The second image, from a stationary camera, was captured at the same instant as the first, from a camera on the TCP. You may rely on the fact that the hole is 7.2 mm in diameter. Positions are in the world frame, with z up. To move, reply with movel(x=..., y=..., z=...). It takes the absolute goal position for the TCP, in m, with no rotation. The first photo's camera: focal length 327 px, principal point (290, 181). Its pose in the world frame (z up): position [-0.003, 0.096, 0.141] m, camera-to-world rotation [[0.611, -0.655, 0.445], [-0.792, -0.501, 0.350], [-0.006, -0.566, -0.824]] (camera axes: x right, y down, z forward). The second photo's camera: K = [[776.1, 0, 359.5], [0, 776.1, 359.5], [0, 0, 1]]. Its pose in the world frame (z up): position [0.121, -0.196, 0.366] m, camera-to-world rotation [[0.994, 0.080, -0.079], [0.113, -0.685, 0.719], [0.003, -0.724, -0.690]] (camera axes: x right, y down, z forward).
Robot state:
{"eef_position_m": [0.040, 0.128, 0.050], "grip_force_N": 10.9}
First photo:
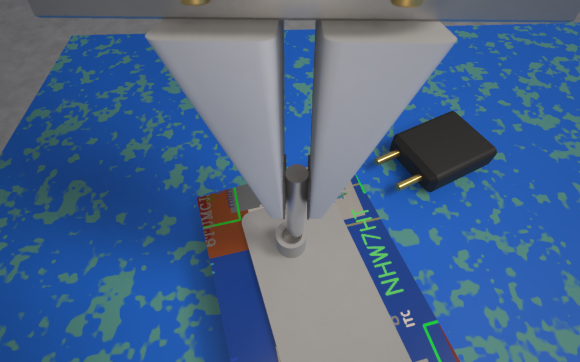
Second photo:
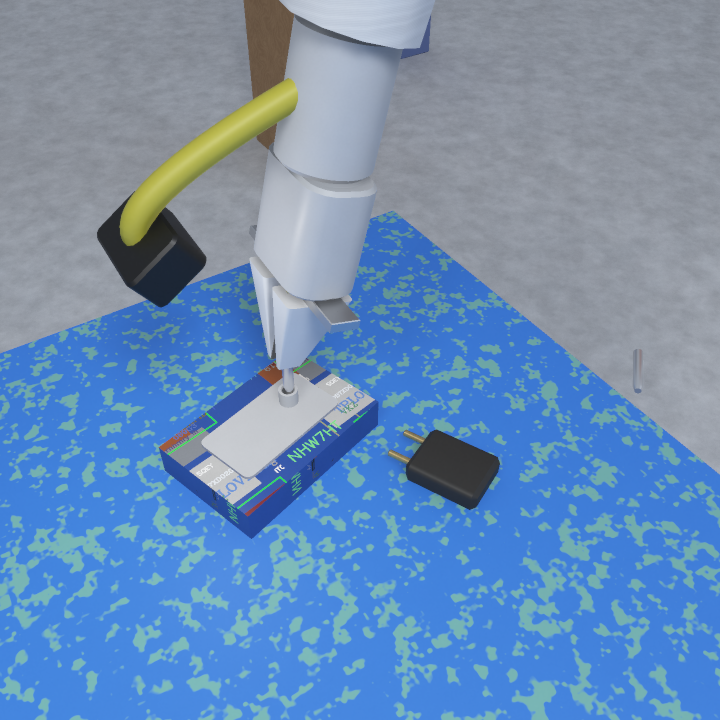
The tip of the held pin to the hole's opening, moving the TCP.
movel(x=0.039, y=0.129, z=0.048)
